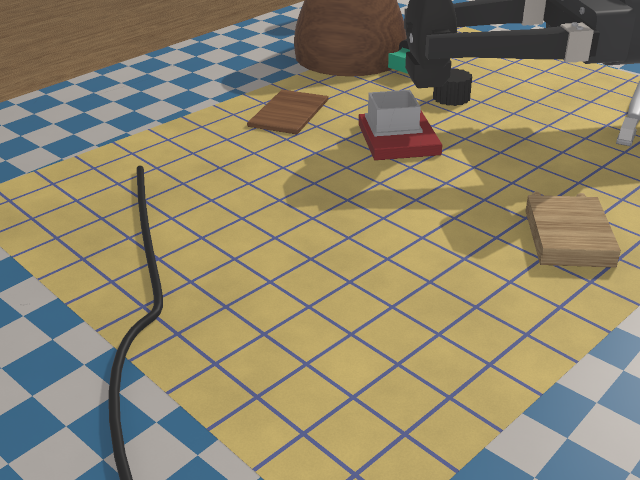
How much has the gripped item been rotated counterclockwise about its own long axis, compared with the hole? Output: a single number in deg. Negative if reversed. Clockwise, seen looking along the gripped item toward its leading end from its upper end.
1
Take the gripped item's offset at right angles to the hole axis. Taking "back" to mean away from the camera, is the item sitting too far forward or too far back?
too far back
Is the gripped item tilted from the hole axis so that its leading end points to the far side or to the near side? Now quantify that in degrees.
0 degrees
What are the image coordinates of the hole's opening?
(394, 99)
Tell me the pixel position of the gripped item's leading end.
(426, 82)
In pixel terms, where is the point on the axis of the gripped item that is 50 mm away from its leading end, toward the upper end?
(431, 17)
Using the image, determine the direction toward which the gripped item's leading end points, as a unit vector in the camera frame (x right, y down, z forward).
[0.01, 0.83, 0.55]
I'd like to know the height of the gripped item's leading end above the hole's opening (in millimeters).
11 mm
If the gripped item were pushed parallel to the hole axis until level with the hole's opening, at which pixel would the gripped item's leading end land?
(425, 95)
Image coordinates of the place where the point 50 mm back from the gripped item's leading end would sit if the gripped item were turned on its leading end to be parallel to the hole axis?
(431, 17)
